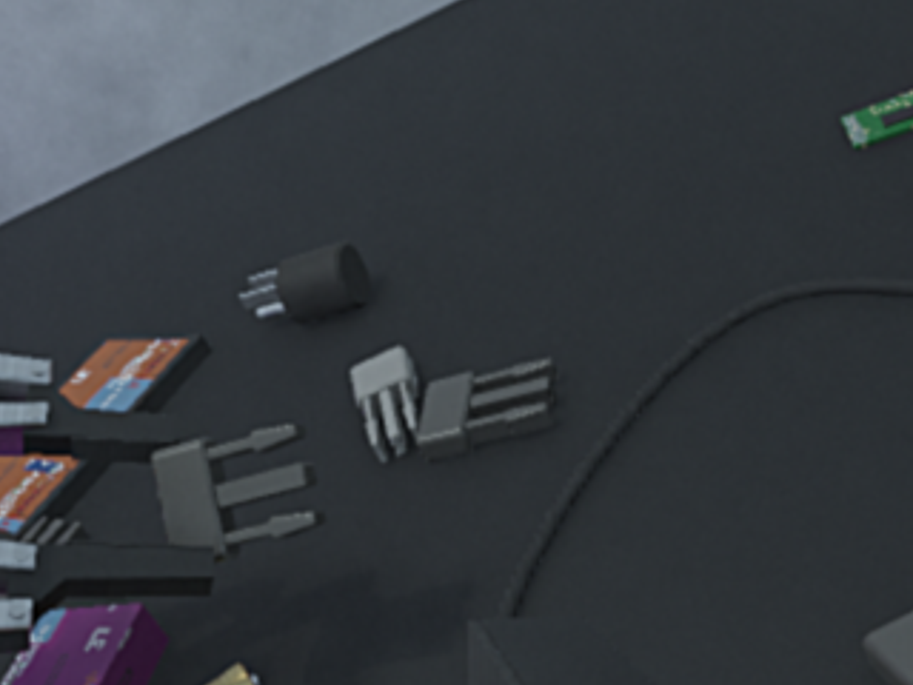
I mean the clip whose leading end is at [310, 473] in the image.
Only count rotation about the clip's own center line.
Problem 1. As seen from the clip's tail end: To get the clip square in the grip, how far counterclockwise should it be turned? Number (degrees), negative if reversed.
27

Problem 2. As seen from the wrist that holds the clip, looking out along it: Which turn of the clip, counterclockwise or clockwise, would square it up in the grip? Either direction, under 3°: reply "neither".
Counterclockwise

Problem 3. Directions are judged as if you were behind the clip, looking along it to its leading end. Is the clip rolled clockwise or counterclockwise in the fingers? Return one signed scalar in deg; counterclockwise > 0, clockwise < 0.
-27
